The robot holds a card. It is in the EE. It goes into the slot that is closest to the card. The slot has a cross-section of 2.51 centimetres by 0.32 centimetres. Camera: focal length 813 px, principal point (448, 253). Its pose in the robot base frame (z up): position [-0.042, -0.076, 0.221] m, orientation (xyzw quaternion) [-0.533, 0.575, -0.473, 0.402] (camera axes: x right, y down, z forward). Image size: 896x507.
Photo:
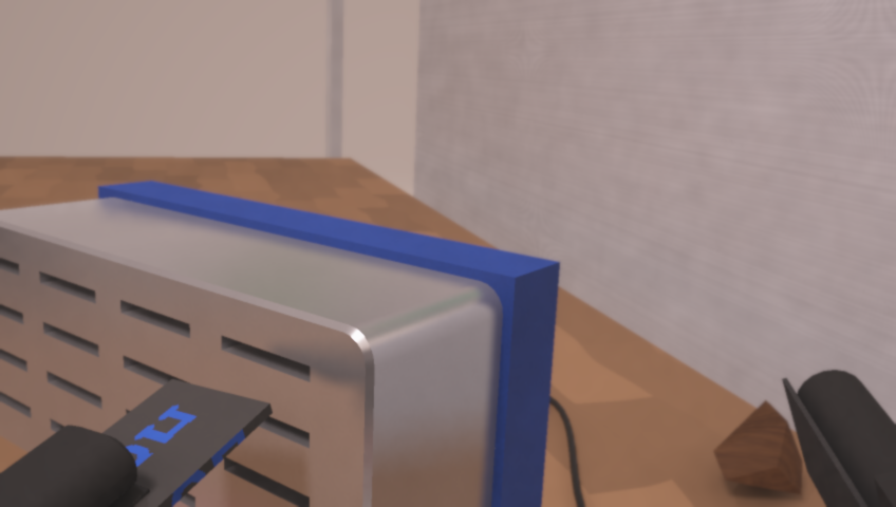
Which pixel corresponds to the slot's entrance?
(263, 357)

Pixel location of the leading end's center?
(221, 394)

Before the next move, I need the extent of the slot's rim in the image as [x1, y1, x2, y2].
[221, 335, 309, 382]

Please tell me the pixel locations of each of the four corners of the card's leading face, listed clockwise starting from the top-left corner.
(172, 378), (270, 402), (273, 412), (176, 387)

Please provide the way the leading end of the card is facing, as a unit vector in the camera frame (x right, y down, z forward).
[0.47, -0.44, 0.77]

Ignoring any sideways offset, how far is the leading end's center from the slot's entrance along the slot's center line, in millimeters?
10.1 mm

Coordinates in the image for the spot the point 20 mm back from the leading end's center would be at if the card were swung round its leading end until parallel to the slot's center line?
(122, 431)

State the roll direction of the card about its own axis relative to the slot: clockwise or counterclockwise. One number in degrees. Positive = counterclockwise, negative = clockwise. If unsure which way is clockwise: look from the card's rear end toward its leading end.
+1.5

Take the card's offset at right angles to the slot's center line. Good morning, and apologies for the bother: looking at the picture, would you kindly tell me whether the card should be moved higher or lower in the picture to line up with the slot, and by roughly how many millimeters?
Higher, by 3.9 mm

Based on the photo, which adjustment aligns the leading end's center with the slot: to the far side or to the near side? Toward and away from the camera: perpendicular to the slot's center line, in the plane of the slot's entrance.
Near side

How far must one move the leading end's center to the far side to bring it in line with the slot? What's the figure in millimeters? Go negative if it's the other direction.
-2.0

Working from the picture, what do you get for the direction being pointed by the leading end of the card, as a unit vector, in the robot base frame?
[0.79, -0.54, 0.27]

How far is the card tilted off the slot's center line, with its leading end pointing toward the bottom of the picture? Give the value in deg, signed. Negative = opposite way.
-17.8

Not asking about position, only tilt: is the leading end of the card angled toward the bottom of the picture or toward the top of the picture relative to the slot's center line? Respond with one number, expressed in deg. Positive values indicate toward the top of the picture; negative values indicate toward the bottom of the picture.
+17.8

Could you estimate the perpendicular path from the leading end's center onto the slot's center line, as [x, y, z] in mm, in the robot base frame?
[0.0, 0.0, 4.4]
